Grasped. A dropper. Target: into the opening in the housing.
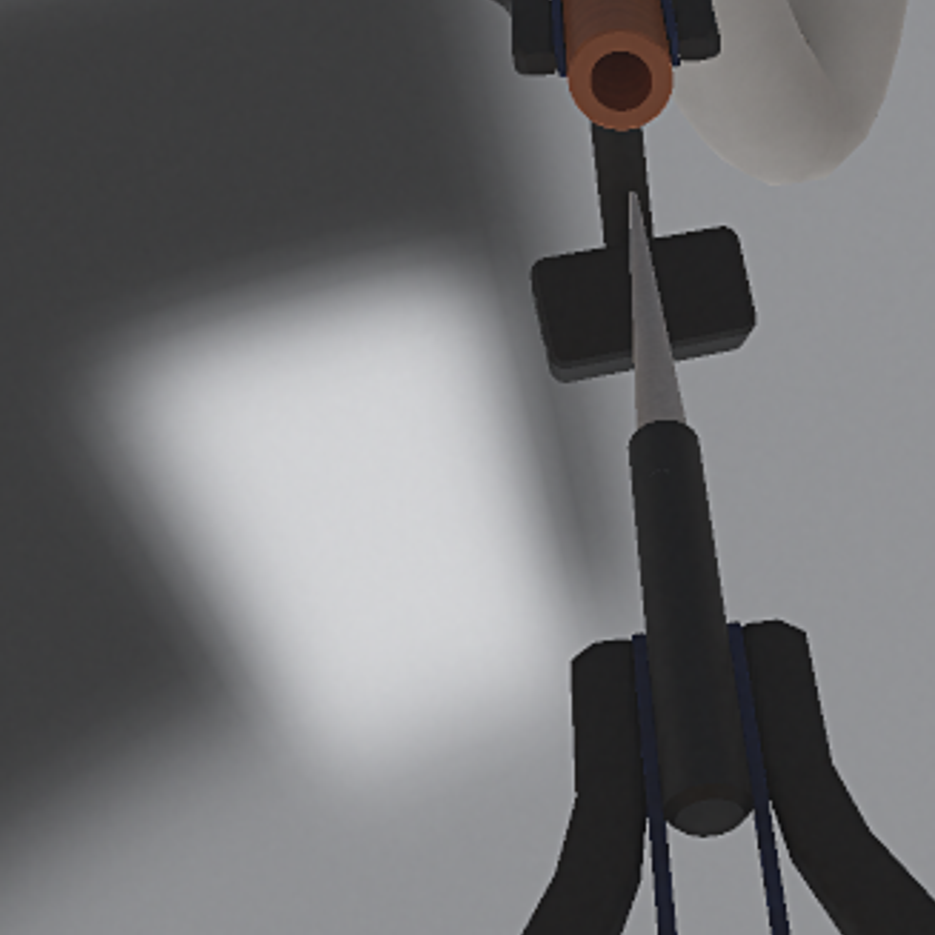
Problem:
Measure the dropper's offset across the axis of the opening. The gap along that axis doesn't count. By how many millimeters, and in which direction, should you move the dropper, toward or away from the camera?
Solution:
5.5 mm toward the camera
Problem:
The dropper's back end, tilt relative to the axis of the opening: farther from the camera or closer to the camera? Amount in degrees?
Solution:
0 degrees
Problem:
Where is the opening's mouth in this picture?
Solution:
x=621, y=81
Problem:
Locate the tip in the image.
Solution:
x=633, y=195
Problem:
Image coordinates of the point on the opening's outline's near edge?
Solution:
x=617, y=51
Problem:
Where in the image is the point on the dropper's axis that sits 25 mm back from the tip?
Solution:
x=645, y=298
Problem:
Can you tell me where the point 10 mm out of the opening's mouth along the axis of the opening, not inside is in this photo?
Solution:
x=625, y=114
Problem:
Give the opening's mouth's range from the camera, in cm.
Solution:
21.0 cm
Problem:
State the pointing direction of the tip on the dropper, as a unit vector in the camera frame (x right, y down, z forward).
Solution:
[-0.14, -0.74, 0.65]
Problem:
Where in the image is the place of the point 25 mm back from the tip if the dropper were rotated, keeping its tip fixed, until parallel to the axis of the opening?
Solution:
x=645, y=298
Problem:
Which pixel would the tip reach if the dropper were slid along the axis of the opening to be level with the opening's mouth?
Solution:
x=623, y=115
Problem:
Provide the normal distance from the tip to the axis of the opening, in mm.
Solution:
5.5
